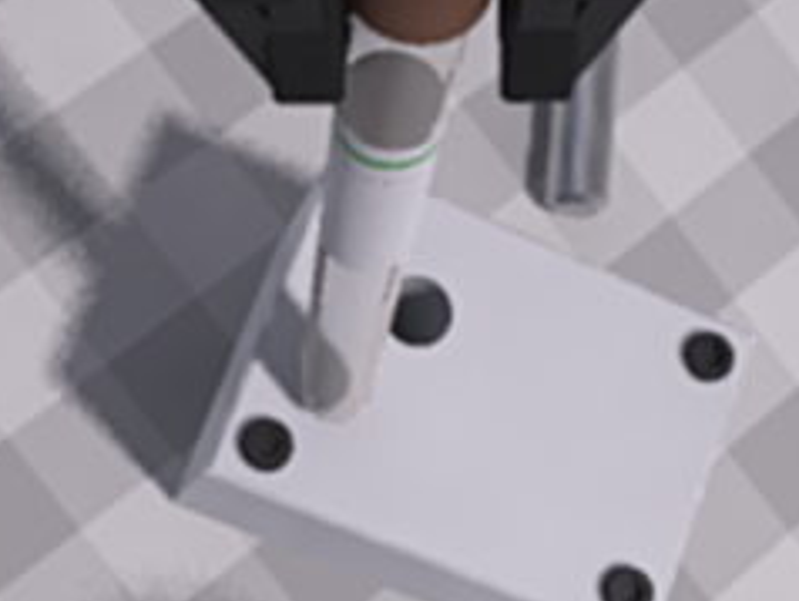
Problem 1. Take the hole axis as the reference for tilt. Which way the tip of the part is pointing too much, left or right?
It points too much to the right.

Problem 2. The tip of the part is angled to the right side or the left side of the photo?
It is angled to the right side.

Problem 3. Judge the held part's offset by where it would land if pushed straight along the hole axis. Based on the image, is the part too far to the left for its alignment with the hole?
Yes

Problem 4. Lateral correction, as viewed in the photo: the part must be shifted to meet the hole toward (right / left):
Right

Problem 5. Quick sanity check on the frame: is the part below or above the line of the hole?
Below

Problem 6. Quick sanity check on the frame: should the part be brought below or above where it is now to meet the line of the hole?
Above

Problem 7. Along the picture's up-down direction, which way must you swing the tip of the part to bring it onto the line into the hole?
Upward

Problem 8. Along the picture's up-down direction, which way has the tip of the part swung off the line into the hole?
Downward

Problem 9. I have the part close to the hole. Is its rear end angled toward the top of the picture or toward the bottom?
Top
